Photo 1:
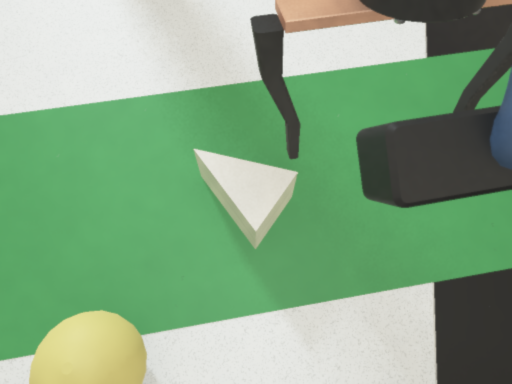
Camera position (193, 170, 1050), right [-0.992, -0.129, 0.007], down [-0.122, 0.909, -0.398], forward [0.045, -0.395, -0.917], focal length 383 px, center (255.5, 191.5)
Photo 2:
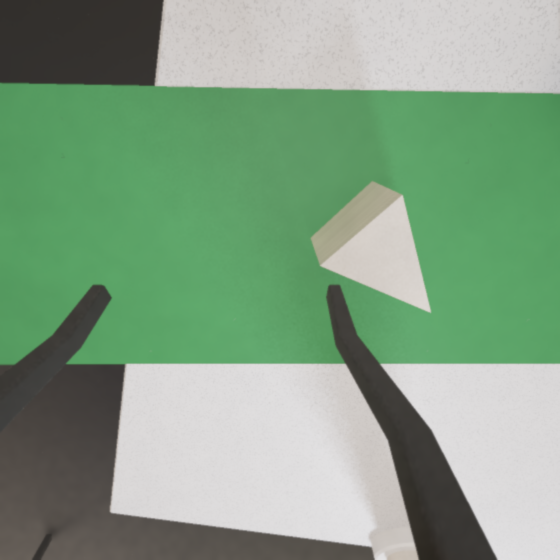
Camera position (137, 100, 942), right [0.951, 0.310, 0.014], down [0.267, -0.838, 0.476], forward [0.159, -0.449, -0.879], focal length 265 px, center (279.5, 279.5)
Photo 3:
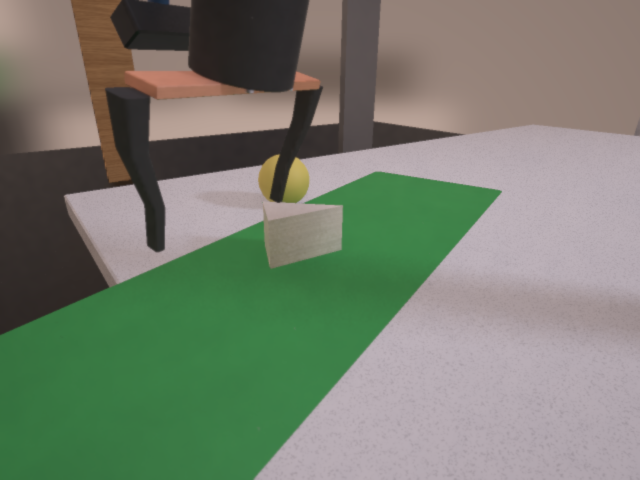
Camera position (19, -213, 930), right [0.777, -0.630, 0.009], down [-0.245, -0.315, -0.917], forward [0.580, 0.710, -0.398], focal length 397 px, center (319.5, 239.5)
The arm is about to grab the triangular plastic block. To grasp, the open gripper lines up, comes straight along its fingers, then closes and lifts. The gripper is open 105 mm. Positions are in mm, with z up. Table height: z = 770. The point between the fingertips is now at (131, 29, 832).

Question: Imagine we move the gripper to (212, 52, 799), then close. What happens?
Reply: It's held firmly, and lifts cleanly.

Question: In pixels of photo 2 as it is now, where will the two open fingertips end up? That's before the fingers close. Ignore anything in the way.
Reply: (283, 267) and (456, 267)

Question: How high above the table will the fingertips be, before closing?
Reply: 29 mm

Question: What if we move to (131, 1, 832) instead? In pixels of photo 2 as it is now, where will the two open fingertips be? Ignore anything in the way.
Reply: (107, 335) and (306, 335)

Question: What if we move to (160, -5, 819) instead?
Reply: (169, 339) and (345, 339)

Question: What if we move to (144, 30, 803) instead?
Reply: (159, 270) and (339, 270)

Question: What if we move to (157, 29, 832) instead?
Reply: (164, 305) and (375, 305)

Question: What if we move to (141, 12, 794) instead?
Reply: (157, 287) and (321, 287)

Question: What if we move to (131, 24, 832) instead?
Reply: (108, 301) and (322, 300)
